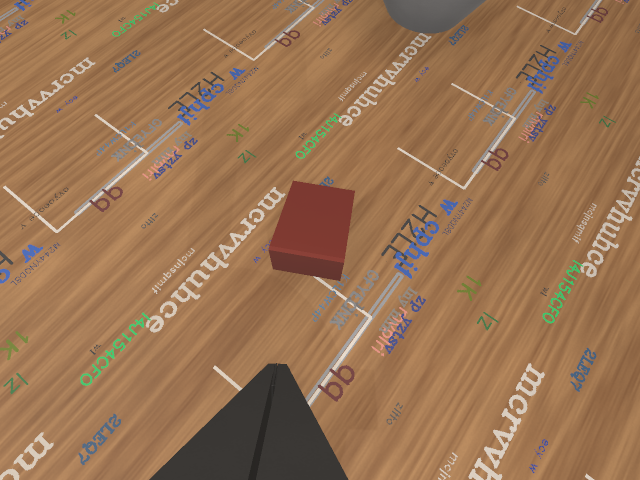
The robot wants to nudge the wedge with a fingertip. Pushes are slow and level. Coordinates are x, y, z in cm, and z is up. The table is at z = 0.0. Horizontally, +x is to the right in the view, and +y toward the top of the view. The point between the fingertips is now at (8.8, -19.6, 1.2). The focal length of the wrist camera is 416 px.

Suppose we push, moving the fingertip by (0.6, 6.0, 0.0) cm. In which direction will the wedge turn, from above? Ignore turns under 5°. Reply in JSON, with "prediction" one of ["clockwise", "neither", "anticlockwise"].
{"prediction": "clockwise"}
